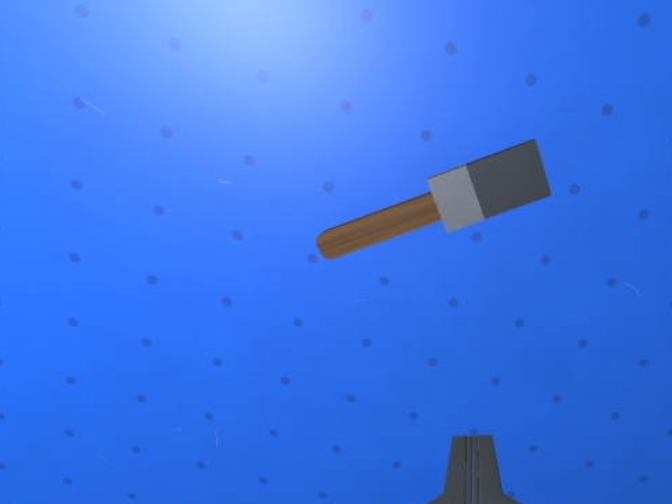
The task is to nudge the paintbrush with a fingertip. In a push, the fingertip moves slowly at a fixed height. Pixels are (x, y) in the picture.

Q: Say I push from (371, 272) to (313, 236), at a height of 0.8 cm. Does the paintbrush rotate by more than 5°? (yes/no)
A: yes
